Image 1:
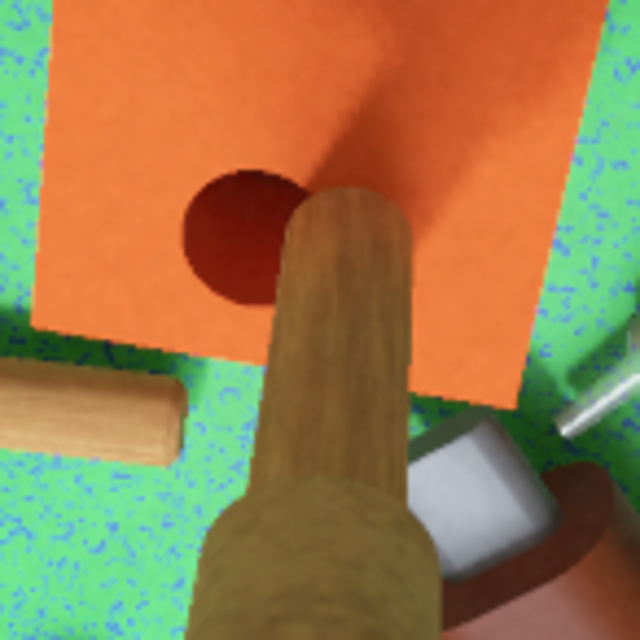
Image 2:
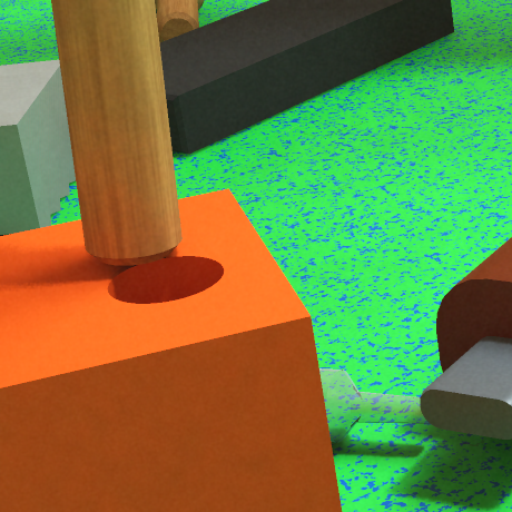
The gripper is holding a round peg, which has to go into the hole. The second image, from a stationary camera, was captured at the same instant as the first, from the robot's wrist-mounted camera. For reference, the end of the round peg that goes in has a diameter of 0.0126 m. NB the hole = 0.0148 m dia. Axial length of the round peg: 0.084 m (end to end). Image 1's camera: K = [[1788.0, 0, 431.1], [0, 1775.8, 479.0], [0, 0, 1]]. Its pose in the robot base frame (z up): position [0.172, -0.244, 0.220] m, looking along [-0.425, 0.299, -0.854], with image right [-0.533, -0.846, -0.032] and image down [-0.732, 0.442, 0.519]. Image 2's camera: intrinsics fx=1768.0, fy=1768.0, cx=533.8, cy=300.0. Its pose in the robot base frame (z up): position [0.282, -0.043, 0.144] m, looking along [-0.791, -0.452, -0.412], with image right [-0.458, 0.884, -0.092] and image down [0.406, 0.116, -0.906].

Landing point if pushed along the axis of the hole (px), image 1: (350, 234)
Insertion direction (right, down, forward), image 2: [0.09, 0.91, 0.41]
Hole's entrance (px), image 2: (166, 279)
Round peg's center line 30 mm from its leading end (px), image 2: (106, 28)
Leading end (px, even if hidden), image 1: (350, 237)
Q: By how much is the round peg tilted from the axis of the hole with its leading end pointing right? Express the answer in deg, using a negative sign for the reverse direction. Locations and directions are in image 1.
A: -2
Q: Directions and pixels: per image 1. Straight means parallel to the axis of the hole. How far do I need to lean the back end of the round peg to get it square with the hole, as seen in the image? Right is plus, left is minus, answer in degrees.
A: -2°
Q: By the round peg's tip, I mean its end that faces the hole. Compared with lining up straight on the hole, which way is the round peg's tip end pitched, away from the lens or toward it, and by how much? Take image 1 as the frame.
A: Toward the lens, 4°
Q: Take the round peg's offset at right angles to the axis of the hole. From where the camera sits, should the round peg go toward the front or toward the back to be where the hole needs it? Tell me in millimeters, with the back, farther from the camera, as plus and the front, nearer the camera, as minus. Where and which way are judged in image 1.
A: +3 mm
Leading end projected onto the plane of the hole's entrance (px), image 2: (136, 259)
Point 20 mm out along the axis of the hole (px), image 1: (230, 330)
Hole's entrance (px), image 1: (256, 240)
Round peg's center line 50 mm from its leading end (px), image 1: (321, 550)
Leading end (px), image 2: (135, 253)
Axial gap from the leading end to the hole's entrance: 1 mm
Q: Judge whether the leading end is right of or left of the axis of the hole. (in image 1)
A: Right
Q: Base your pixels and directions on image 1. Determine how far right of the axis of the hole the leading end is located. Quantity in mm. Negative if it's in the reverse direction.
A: 9
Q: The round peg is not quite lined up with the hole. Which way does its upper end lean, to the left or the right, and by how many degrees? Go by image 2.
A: To the right, 4°
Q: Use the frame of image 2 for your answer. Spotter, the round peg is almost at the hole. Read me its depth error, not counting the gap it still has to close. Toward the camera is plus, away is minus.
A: -9 mm
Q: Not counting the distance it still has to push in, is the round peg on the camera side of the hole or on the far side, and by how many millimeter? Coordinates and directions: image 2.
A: On the far side, 9 mm.
